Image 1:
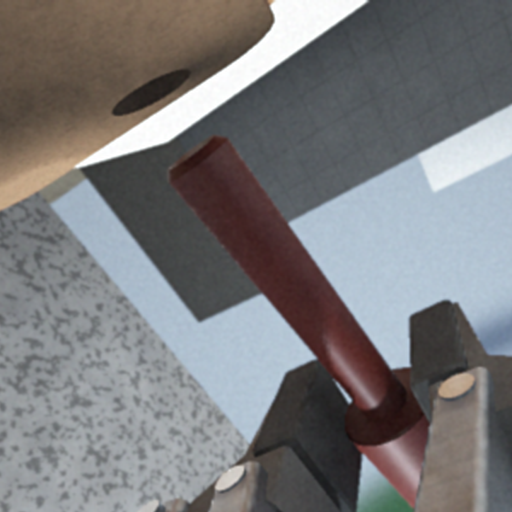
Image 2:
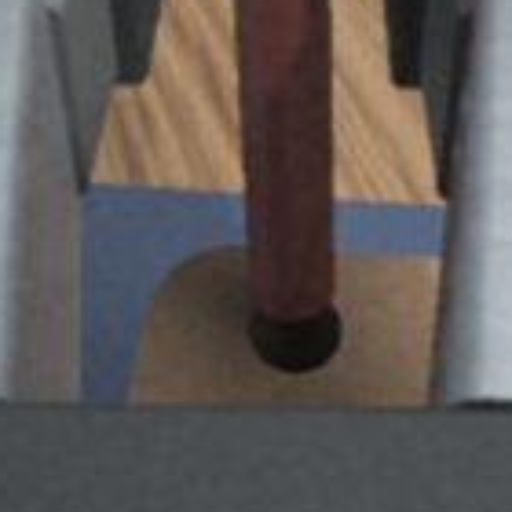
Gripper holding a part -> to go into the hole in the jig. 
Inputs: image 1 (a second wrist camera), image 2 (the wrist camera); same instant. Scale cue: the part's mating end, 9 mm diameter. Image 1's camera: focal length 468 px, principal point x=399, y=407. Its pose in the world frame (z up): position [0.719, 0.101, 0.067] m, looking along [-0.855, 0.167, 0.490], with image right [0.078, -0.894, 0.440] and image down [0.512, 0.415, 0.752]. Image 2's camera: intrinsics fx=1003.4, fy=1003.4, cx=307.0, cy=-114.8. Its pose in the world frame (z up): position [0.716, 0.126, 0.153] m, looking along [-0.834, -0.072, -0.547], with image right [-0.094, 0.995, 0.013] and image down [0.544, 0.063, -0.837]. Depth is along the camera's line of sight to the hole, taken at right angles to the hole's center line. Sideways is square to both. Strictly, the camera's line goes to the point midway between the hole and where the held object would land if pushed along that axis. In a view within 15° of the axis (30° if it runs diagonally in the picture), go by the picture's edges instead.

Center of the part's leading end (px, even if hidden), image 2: x=292, y=294
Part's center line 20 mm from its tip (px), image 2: x=287, y=134
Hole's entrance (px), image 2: x=295, y=329
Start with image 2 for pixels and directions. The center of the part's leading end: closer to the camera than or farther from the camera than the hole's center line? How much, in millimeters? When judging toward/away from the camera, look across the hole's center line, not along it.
0.4 mm closer
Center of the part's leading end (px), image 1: x=191, y=151
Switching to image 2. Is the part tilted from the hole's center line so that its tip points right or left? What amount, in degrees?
2.0° right
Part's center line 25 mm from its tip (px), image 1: x=312, y=307
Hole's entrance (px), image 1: x=152, y=93
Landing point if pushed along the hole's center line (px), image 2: x=292, y=332
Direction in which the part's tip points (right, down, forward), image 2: [0.02, 0.93, 0.38]
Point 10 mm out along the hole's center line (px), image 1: x=208, y=179
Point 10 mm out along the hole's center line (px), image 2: x=296, y=271
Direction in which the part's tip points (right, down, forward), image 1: [-0.47, -0.62, -0.63]
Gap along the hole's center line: 6.7 mm
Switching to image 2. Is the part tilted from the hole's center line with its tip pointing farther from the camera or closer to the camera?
Closer
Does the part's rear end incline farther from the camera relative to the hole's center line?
Yes
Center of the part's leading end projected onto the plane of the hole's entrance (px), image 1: x=152, y=91
